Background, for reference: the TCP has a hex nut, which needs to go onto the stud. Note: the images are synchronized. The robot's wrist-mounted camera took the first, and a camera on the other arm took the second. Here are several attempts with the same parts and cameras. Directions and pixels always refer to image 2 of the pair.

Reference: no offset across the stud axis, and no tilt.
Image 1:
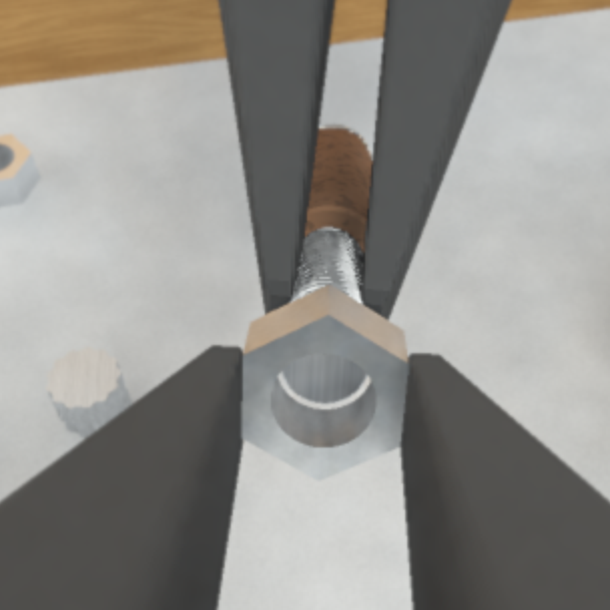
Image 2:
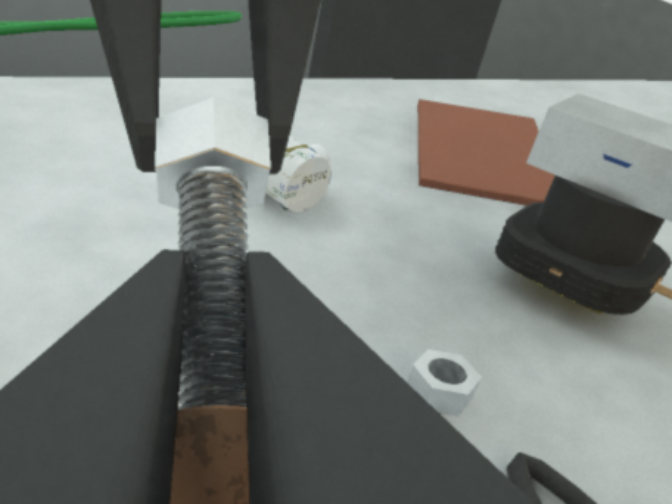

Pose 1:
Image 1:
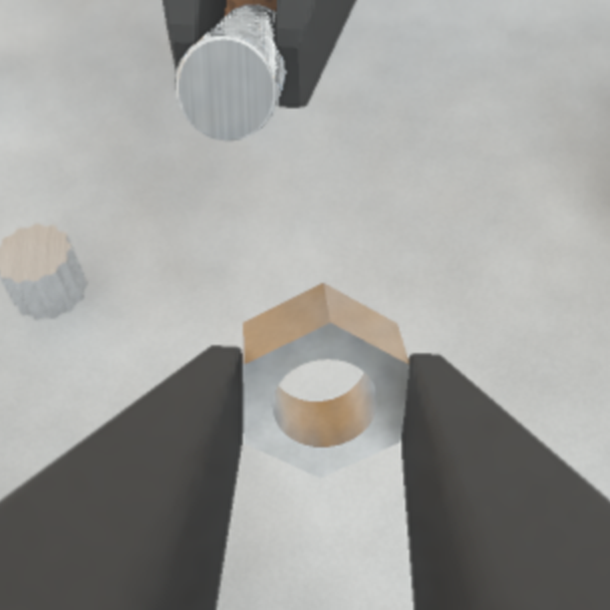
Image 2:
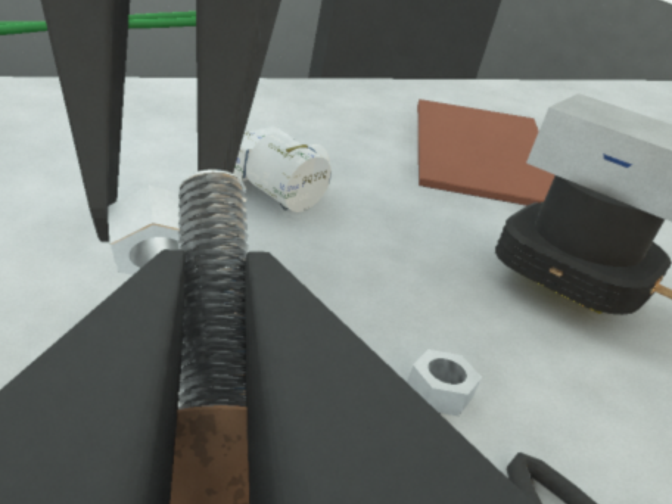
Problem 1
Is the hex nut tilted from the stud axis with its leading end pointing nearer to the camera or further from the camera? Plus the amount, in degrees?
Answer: Nearer, 7°
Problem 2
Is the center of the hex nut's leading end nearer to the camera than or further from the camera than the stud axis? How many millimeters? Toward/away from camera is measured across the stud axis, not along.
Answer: Further, 32 mm

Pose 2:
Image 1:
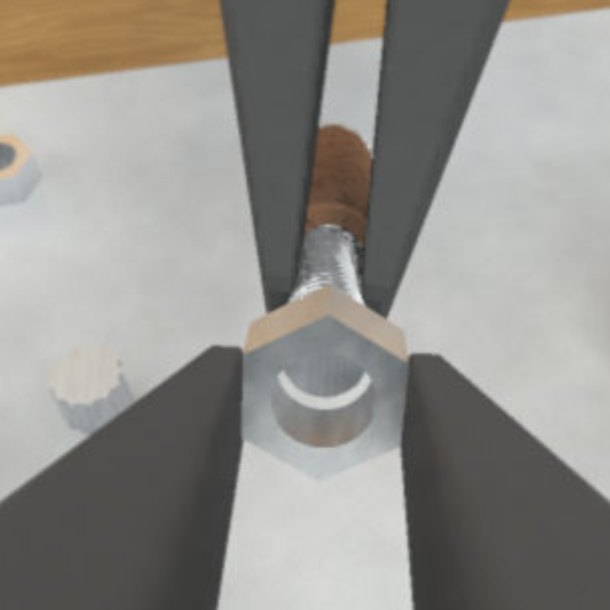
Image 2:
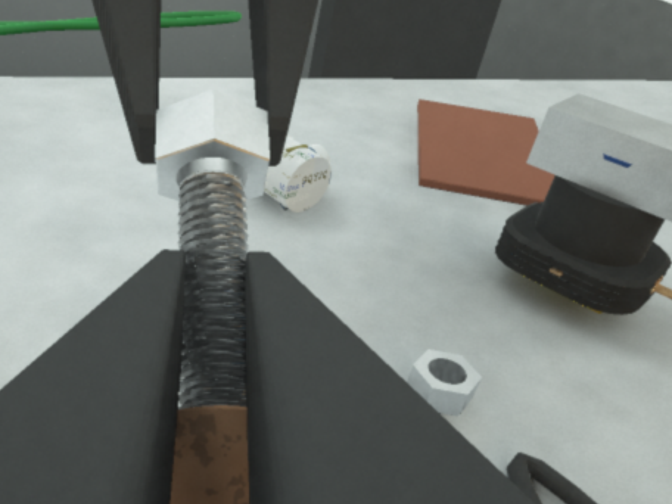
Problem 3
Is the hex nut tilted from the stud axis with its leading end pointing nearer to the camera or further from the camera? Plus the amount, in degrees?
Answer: 0°
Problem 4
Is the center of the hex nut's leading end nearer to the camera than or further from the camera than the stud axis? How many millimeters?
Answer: 0 mm

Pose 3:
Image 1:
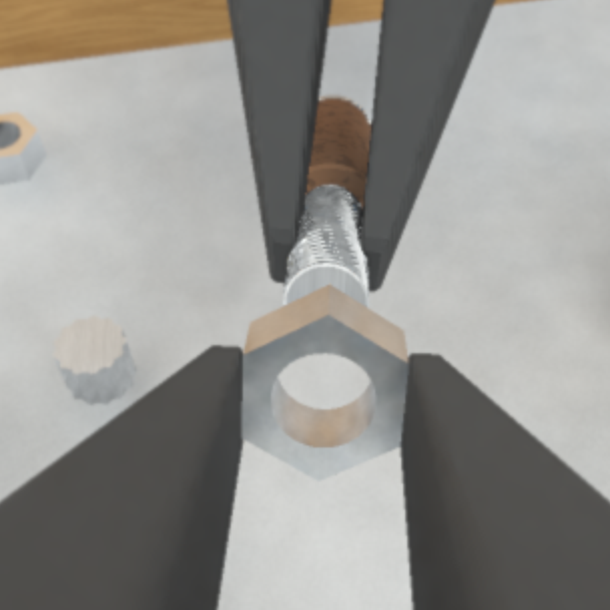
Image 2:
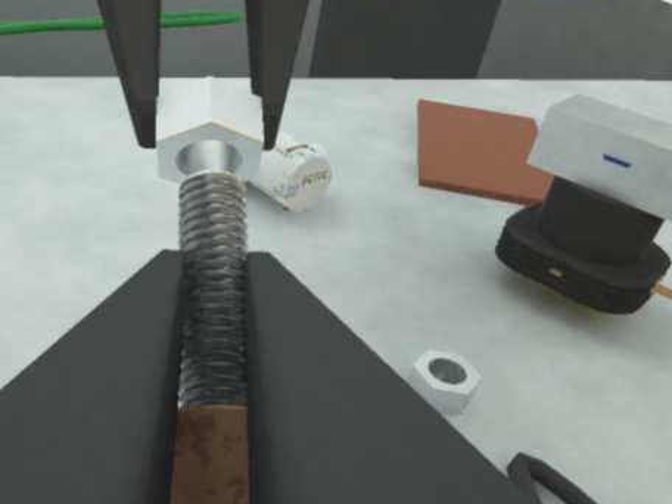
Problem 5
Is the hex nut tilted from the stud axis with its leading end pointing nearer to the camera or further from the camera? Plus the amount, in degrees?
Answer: 0°
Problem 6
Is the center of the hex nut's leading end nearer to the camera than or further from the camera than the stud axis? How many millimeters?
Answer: Further, 5 mm
